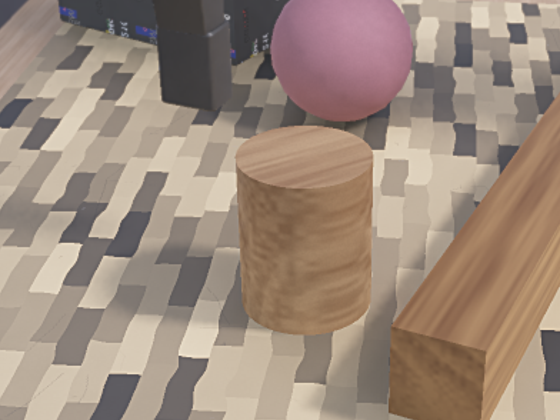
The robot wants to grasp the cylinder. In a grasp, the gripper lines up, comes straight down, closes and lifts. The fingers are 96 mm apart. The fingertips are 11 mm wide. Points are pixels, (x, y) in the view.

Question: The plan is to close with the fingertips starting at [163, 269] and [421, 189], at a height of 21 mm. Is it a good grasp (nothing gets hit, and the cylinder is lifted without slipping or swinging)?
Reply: Yes.
